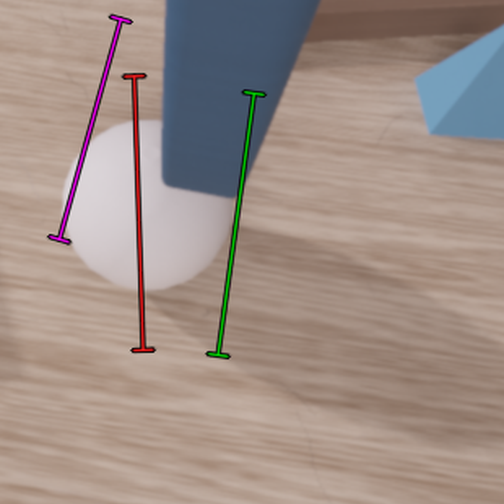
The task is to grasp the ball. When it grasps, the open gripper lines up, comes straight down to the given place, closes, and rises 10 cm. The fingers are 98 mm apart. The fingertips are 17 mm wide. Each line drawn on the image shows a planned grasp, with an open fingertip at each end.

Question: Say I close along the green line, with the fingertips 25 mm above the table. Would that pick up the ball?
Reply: No
